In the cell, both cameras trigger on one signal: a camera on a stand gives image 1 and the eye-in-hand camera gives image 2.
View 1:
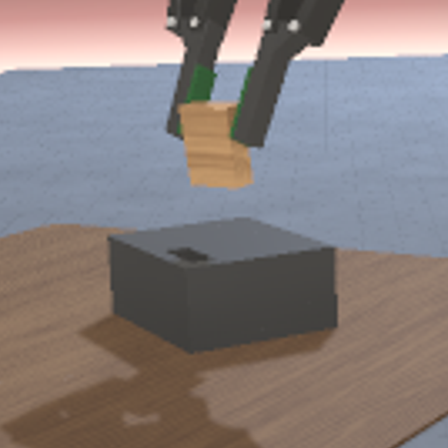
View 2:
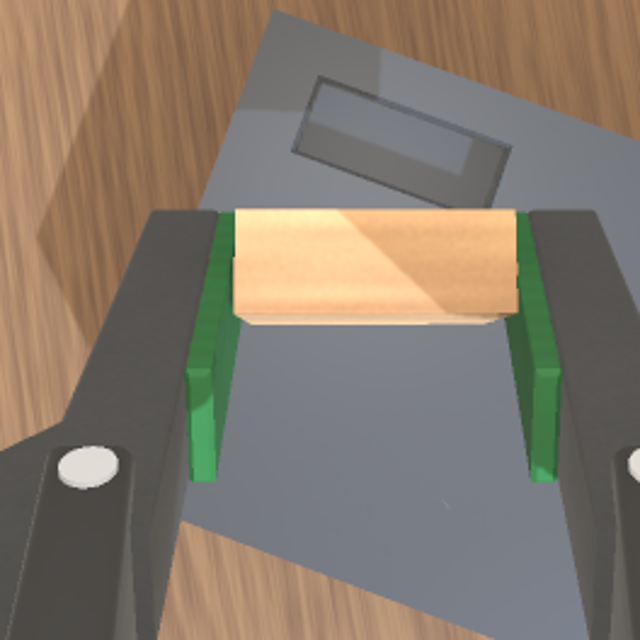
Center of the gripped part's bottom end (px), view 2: [367, 281]
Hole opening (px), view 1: [189, 254]
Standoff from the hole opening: 29.1 mm
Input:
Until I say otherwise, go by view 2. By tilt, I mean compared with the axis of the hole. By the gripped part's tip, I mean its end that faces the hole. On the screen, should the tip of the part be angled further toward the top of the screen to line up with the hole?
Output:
Yes
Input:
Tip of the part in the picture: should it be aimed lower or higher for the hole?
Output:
higher
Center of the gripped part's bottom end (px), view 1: [221, 183]
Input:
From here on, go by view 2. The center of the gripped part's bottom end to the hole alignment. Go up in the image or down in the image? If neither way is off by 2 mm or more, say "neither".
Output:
Up
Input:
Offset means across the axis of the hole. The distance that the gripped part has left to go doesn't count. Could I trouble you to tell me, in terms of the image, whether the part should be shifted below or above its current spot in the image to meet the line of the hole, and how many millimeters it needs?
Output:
Above, 17.4 mm
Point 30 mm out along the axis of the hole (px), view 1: [185, 186]
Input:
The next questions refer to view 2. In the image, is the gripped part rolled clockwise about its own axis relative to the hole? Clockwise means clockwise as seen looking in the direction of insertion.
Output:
No
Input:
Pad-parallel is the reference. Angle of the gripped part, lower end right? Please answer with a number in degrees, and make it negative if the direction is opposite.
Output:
-1.7
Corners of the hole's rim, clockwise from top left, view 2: [320, 79], [507, 147], [483, 218], [295, 149]
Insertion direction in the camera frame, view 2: [-0.01, 0.14, 0.99]
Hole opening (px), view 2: [401, 148]
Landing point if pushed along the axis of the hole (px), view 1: [225, 248]
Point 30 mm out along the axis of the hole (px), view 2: [407, 141]
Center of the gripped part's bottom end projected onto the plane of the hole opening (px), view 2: [366, 269]
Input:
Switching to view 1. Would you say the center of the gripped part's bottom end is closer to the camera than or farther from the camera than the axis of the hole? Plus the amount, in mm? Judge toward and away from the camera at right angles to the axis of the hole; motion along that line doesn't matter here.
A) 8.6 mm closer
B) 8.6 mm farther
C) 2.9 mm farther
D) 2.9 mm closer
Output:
B
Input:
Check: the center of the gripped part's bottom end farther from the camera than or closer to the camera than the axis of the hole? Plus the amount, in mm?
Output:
Farther, 8.6 mm
